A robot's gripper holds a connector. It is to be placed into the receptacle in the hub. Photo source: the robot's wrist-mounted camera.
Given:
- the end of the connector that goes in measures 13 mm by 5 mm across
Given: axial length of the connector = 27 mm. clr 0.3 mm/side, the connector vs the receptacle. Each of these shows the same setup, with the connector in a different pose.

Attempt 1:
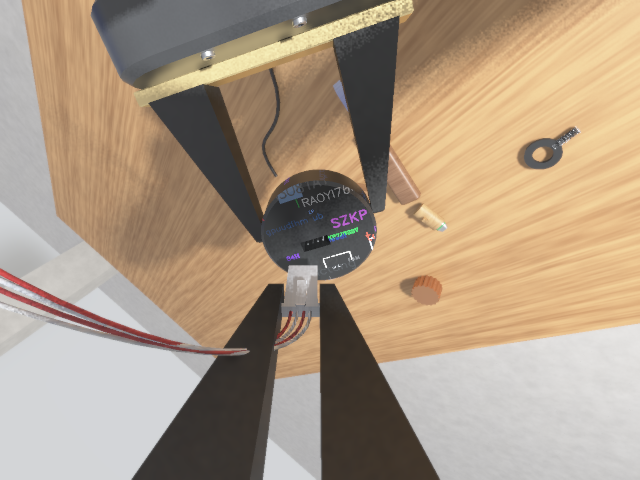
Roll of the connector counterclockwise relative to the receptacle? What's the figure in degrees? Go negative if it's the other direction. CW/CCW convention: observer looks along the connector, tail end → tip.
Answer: -19
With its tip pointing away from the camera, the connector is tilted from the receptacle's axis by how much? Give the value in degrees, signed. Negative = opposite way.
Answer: 0
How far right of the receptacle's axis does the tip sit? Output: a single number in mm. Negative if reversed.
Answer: -5.2
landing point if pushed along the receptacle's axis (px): [304, 256]
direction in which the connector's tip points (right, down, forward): [-0.01, -0.52, 0.85]

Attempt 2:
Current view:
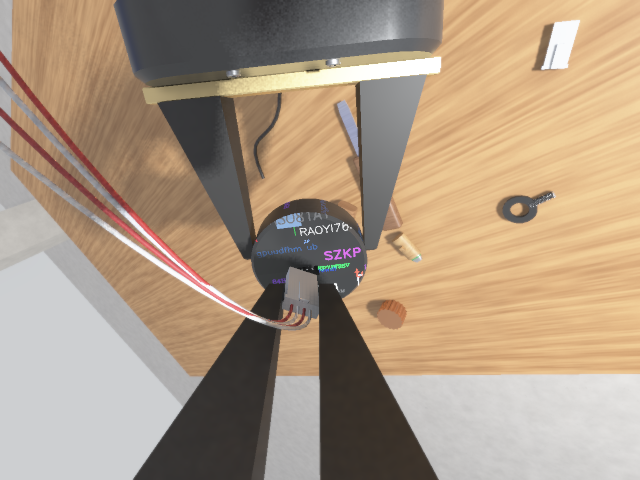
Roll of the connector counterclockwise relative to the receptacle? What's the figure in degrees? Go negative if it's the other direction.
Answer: -30
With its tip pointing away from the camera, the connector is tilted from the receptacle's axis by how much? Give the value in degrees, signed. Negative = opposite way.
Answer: 10
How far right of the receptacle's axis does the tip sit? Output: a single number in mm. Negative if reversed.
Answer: -1.3
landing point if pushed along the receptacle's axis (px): [301, 269]
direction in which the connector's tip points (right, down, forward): [-0.05, -0.36, 0.93]
